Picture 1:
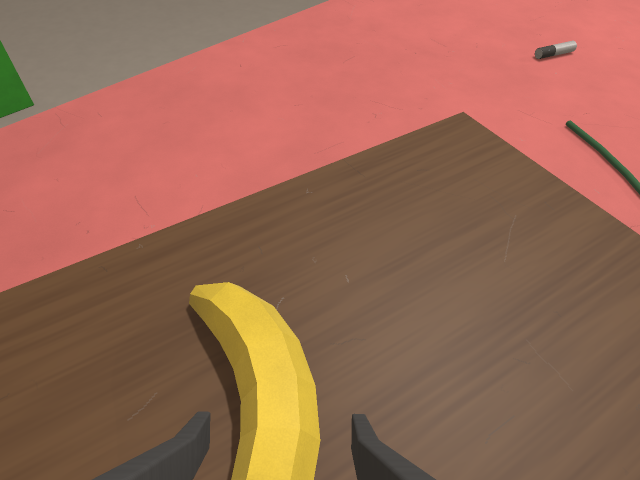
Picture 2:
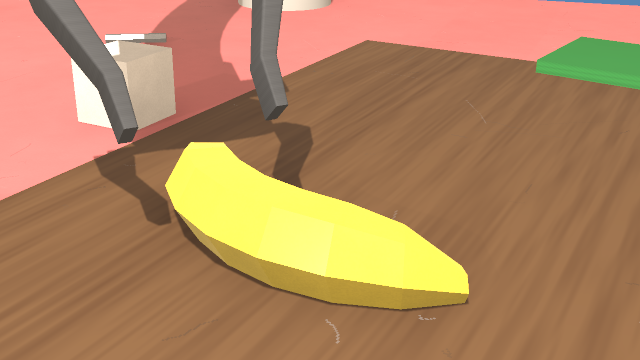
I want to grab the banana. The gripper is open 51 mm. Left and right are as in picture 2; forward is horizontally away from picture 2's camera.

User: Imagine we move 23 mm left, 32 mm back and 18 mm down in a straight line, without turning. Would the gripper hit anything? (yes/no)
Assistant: yes
